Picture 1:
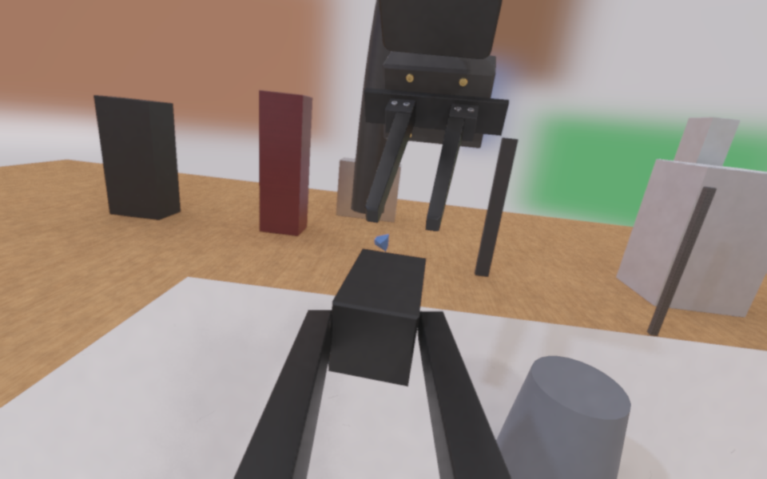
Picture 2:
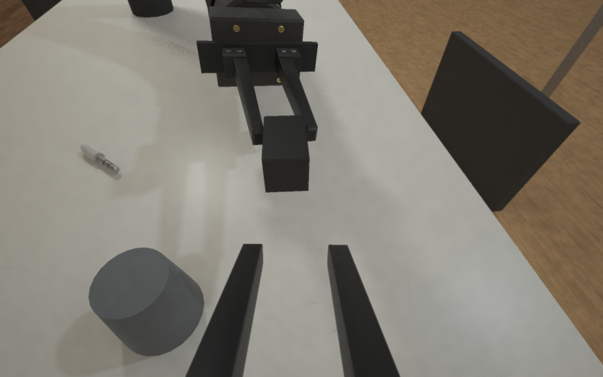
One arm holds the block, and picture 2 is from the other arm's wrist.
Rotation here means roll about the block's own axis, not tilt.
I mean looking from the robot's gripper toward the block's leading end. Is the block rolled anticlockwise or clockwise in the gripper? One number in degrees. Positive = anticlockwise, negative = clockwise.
-5
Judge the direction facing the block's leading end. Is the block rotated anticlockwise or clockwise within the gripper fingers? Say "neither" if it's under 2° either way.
Anticlockwise
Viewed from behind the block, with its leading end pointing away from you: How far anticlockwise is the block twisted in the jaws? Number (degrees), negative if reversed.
-5
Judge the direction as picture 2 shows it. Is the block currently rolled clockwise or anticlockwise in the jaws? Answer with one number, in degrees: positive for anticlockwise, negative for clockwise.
5
